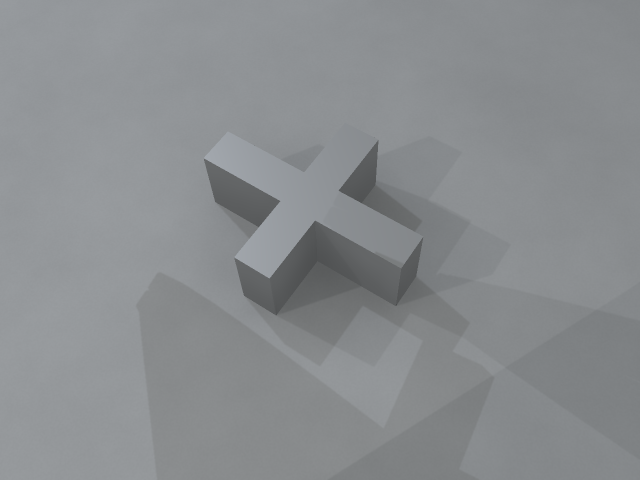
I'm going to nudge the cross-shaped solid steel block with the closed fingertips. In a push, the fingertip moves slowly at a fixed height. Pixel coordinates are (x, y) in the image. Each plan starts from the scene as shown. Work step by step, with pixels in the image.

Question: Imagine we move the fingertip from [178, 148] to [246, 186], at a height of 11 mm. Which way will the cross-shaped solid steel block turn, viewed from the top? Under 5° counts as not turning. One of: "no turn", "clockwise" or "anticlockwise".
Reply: Center of mass: [311, 217]
The line of the push goes through the center of mass.
That leaves almost no lever to turn it.
Answer: no turn

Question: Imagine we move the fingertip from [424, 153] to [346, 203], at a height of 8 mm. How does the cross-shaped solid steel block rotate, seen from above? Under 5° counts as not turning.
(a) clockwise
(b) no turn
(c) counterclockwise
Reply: Center of mass: [311, 217]
Looking along the push, its line passes 1 mm right of the center of mass.
The fingertip meets that side 60° from head-on, so it slides along it, and the force ends up right of the center of mass.
That turns it counterclockwise.
Answer: c
